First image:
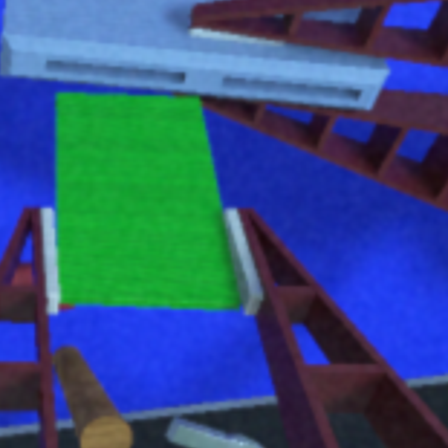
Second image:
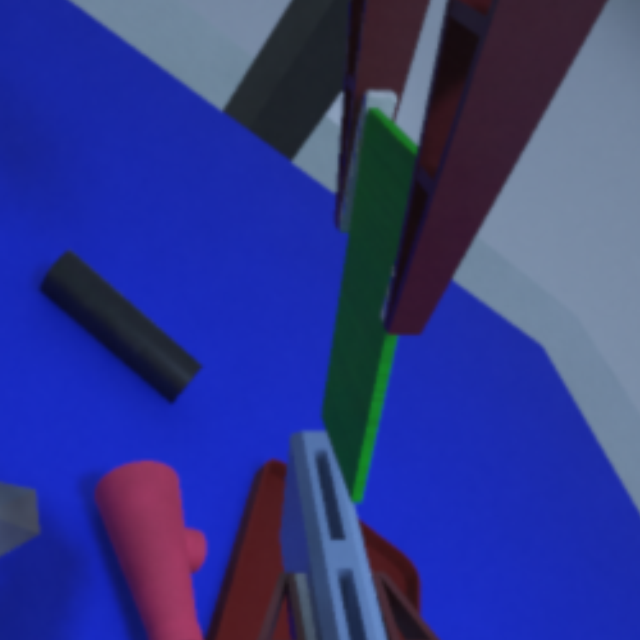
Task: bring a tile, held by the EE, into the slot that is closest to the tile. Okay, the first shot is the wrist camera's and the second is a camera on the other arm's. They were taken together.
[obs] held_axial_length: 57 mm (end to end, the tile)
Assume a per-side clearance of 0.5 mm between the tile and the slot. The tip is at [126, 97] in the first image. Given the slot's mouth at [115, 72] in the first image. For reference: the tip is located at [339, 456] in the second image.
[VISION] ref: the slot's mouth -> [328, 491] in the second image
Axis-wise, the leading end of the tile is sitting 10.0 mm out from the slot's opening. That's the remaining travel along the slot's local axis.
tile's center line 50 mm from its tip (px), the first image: [145, 272]
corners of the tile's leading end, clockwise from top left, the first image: [56, 91], [199, 96], [197, 104], [55, 99]
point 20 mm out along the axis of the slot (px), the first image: [120, 130]
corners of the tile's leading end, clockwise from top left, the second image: [320, 416], [329, 416], [361, 503], [350, 503]
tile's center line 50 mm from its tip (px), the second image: [389, 184]
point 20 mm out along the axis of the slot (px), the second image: [340, 408]
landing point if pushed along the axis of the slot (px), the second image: [333, 496]
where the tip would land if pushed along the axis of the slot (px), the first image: [124, 70]

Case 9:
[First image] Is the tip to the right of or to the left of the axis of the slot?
right

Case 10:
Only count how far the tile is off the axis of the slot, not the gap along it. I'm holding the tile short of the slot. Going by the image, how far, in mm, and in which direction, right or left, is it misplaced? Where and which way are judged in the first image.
2.0 mm, right

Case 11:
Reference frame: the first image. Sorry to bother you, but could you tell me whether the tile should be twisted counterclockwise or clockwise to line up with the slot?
Clockwise

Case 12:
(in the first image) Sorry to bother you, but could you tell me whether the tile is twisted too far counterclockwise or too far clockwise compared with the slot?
Counterclockwise

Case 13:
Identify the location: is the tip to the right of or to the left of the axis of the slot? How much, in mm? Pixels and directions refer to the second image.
right, 1.2 mm

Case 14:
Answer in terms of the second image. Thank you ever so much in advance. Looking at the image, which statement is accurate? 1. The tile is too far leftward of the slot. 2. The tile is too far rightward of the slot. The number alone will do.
2

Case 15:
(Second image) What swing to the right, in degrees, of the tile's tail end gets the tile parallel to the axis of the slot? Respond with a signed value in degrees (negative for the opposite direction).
-1
